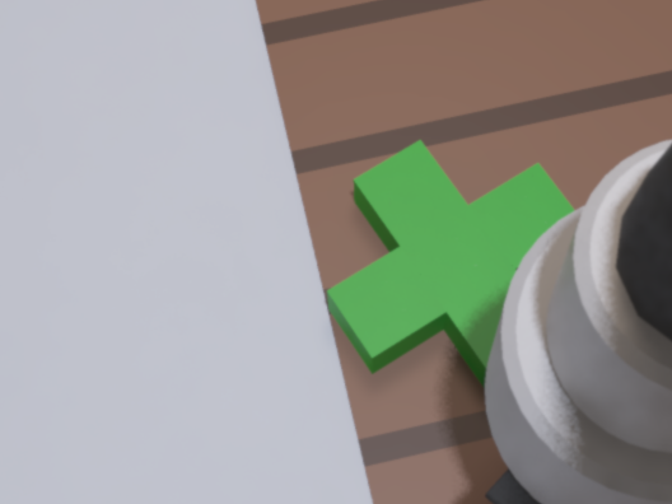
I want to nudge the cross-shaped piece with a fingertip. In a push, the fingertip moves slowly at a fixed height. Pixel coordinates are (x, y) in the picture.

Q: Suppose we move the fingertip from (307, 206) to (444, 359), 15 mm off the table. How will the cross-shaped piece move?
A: It slides, and turns counterclockwise by about 50° (seen from above).
